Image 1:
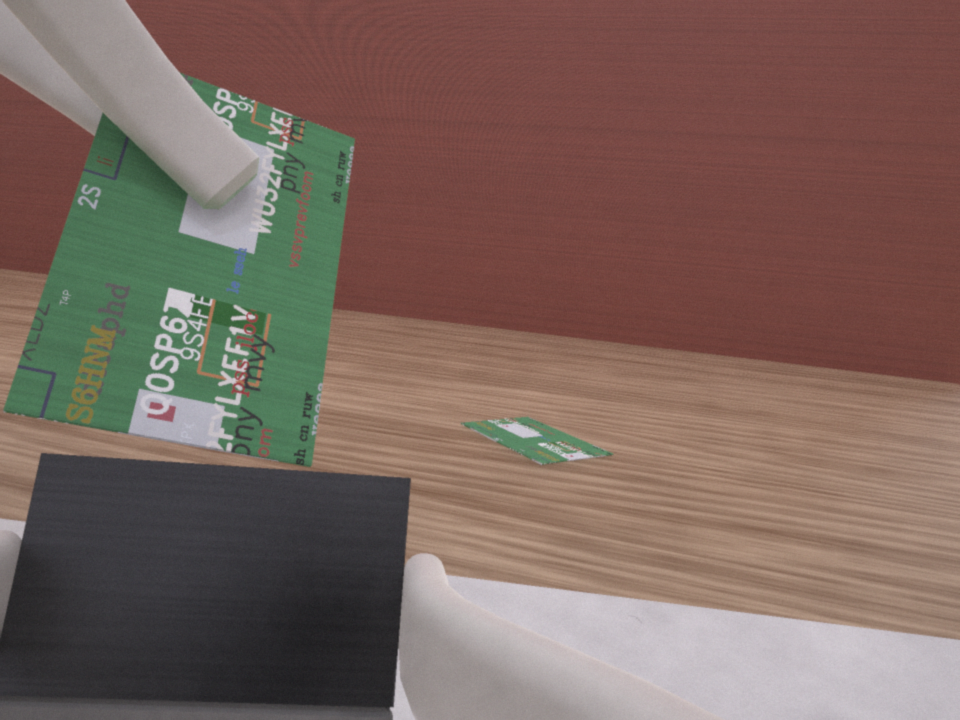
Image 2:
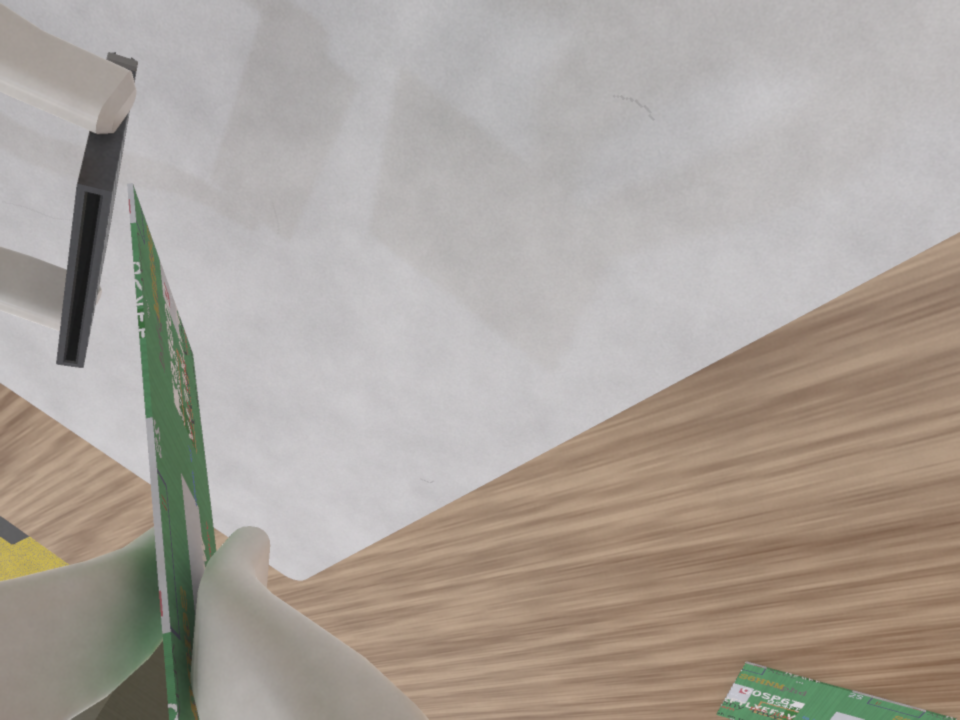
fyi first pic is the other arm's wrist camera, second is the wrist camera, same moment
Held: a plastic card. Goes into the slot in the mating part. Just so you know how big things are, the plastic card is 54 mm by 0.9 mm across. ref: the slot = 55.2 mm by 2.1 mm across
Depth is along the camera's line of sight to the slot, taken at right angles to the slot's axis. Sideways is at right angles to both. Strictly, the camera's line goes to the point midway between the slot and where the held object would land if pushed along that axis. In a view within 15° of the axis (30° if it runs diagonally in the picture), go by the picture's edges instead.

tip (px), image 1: [169, 441]
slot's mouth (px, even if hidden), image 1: [233, 468]
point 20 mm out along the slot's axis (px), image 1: [250, 354]
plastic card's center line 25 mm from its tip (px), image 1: [195, 323]
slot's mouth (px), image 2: [80, 289]
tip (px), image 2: [165, 281]
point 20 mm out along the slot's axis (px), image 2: [63, 370]
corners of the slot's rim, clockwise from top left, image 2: [87, 194], [100, 197], [75, 362], [65, 360]
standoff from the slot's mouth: 6.0 mm
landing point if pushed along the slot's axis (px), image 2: [168, 258]
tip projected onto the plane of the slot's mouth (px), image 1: [163, 474]

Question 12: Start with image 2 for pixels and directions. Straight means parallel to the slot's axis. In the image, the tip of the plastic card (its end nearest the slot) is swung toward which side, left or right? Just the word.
left

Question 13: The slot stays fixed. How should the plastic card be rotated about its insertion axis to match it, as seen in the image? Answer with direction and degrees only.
clockwise 20 degrees

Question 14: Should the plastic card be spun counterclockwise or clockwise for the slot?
Clockwise

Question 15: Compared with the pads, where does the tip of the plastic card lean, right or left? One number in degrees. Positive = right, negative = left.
-16

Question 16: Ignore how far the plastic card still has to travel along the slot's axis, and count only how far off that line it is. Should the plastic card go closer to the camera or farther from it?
Farther

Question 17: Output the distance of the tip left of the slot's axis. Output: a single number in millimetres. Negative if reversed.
-14.8

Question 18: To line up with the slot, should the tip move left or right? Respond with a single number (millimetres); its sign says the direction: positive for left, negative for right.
14.8

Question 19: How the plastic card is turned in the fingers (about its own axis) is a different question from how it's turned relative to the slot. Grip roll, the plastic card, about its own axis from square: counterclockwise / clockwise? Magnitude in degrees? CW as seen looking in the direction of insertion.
counterclockwise, 1°

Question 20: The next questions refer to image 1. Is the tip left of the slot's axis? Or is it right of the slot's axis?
left
